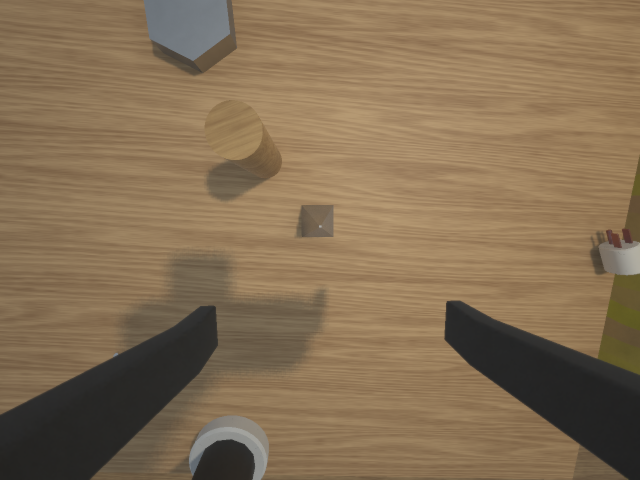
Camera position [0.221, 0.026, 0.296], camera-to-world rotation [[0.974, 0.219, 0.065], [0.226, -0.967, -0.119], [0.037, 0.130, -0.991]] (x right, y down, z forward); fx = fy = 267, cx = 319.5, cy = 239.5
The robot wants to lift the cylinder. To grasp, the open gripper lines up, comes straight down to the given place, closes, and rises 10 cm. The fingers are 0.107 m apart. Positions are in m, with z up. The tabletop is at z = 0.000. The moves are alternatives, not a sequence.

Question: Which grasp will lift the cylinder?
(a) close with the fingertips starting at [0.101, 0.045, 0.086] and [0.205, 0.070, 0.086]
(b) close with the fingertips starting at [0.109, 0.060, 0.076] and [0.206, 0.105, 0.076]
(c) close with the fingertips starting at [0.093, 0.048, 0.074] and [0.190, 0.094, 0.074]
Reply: (a)
